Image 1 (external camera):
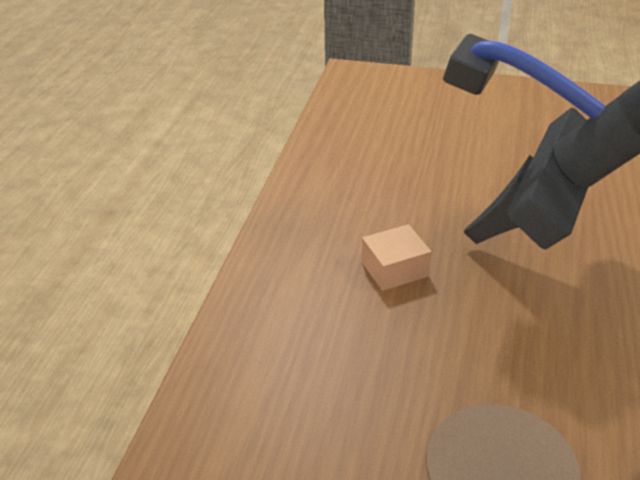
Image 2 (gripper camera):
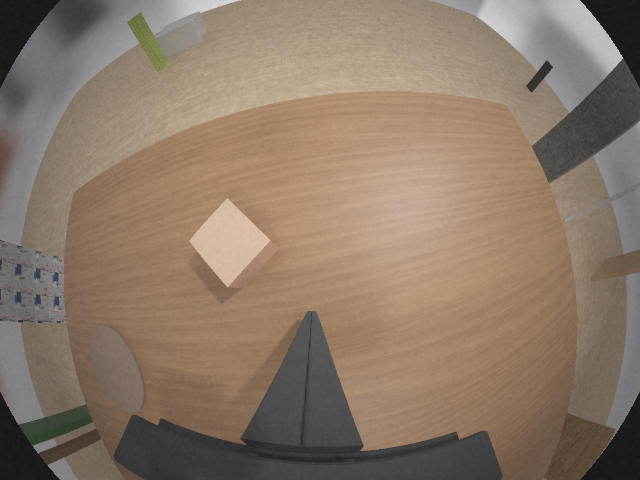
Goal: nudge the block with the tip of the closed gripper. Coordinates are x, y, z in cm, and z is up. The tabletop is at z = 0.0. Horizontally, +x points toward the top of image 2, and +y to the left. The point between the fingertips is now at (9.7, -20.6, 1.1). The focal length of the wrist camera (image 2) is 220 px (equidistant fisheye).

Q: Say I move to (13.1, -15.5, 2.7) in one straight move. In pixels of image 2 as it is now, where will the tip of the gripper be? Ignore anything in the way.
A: (233, 266)

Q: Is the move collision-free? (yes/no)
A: no

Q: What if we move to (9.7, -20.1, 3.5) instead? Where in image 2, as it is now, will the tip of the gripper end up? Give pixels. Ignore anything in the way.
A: (301, 324)
